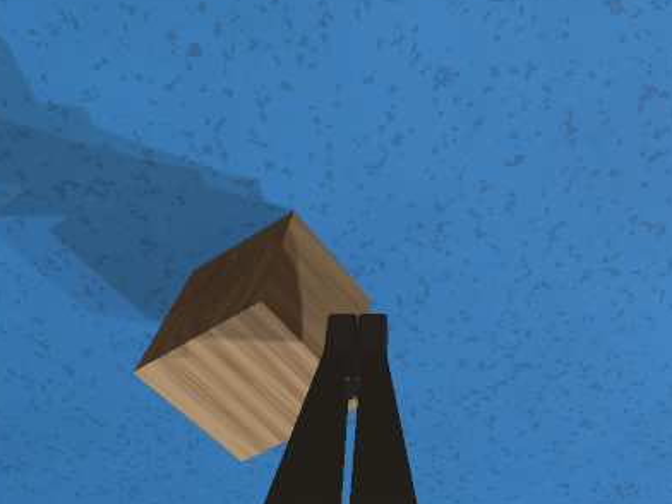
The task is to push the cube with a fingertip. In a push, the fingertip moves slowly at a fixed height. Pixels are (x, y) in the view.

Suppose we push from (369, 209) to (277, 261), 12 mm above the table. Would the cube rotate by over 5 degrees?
Yes
